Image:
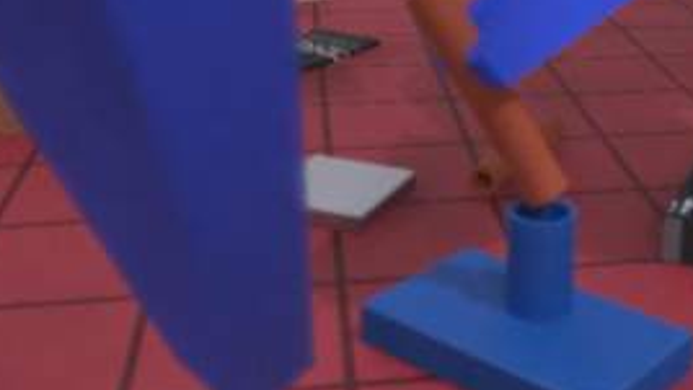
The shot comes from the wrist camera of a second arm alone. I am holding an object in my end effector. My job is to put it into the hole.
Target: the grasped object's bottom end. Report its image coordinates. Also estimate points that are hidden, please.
[548, 194]
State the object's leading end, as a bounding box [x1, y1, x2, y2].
[529, 181, 568, 207]
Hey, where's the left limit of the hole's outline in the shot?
[514, 209]
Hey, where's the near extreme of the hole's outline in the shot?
[541, 222]
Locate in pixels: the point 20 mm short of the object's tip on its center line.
[494, 104]
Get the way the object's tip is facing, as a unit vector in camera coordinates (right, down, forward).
[0.50, 0.84, 0.20]
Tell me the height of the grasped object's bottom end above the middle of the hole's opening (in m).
0.0037
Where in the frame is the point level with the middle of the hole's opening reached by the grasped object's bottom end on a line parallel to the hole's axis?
[548, 212]
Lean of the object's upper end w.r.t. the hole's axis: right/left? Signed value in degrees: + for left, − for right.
32
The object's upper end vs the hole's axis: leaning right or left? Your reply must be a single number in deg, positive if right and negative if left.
-32
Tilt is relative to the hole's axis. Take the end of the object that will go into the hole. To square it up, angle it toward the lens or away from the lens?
Away from the lens
